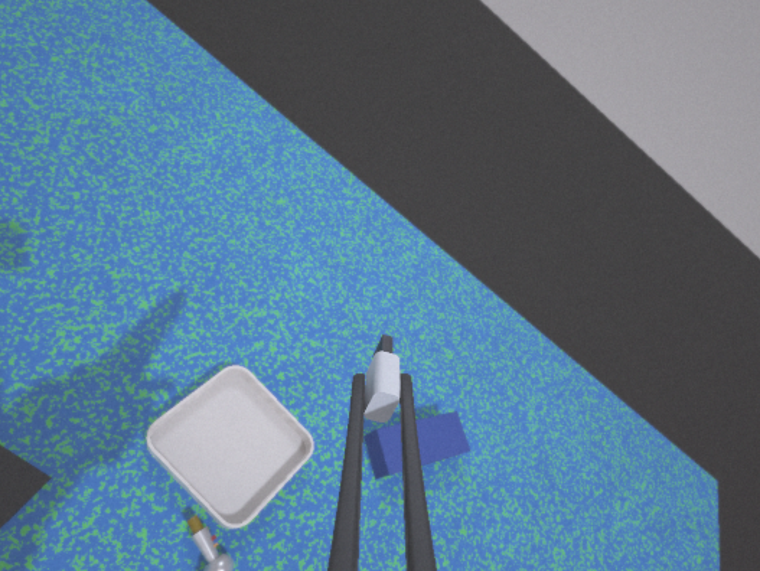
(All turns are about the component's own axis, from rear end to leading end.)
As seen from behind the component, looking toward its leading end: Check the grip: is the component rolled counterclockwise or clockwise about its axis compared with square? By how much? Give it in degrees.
20° clockwise
